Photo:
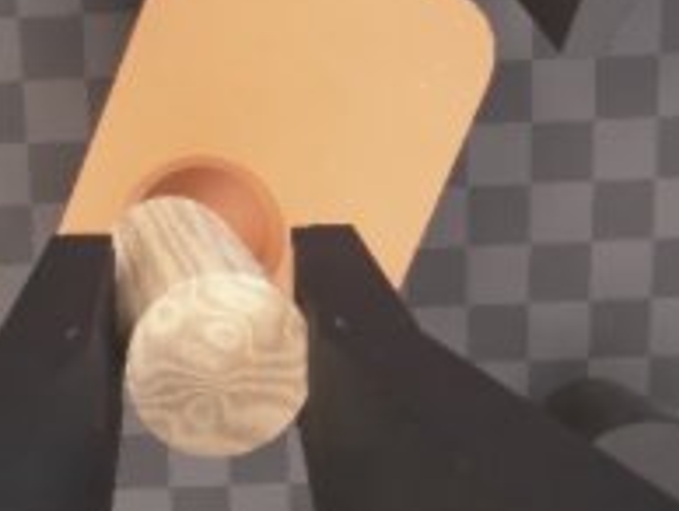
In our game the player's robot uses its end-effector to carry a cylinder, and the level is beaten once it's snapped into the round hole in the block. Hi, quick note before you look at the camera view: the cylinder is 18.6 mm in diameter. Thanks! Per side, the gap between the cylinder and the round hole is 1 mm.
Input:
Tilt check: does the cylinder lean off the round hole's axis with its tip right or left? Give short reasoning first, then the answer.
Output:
Tip at (168, 263)
30 mm back along its center line: (201, 326)
If it were straight, that would be at (162, 346)
The difference has a component of 38.0 px right
At about 9.13 px/mm, that's 38.0 / 9.13 = 4.2 mm
Its back end leans asin(4.2 / 30) = 8° that way, so its tip points left
So: Left

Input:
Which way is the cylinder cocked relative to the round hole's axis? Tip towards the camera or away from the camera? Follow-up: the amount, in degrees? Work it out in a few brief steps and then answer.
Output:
Tip at (168, 263)
30 mm back along its center line: (201, 326)
If it were straight, that would be at (162, 346)
The difference has a component of 18.7 px towards the camera
At about 8.67 px/mm, that's 18.7 / 8.67 = 2.2 mm
Its back end leans asin(2.2 / 30) = 4° that way, so its tip points away from the camera
So: 4° away

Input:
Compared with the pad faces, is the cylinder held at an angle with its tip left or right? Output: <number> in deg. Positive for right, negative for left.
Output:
-8

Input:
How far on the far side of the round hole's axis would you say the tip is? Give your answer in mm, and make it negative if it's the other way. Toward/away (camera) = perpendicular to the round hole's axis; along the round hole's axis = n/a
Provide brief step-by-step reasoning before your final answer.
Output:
Tip at (168, 263), round hole at (200, 238)
Gap along the axis ≈ 10.6 mm
Pushed straight in, it lands at (169, 242)
Its miss has a component of 4.2 px away from the camera
Scale that way ≈ 6.63 px/mm
Offset = 4.2 / 6.63 = 0.6 mm
So: 0.6

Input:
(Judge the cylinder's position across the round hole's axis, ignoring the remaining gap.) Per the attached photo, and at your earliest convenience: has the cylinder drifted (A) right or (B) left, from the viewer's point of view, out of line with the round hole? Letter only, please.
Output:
B
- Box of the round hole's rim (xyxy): [129, 169, 271, 306]
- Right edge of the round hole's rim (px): (271, 239)
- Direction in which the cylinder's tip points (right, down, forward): [-0.14, -0.11, 0.98]
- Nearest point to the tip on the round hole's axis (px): (201, 260)
